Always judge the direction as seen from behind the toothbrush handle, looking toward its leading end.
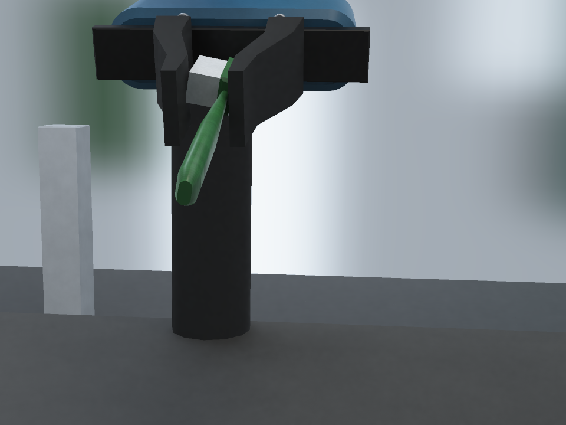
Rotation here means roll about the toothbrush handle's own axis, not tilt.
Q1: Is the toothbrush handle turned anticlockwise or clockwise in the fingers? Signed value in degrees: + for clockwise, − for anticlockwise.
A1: -11
